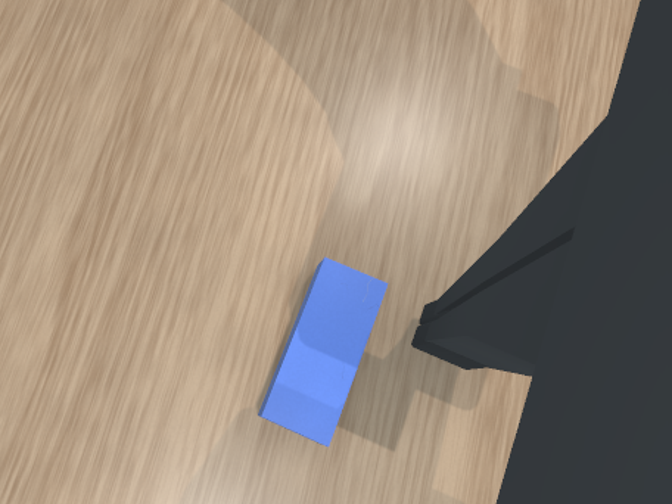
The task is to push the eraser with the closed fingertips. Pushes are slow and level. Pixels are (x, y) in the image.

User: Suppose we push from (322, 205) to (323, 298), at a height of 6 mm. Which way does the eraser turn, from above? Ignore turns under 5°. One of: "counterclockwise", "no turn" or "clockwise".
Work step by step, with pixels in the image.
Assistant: In the image, it goes mostly down.
The center of mass is at (322, 349).
The push's line passes through the center of mass.
Pushing down, through the center of mass, slides it with almost no turn.
Answer: no turn
